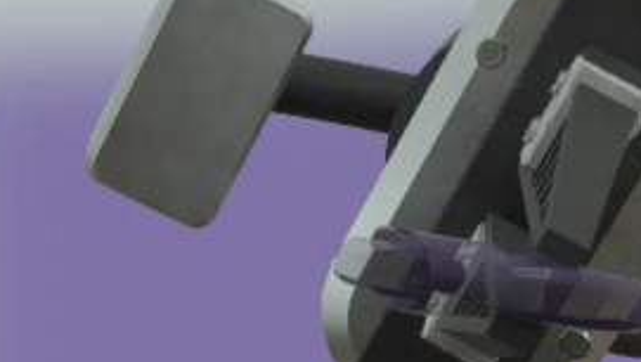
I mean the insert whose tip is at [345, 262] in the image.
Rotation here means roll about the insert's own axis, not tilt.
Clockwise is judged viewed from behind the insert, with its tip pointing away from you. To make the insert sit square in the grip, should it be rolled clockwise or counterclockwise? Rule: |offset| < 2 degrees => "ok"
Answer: counterclockwise
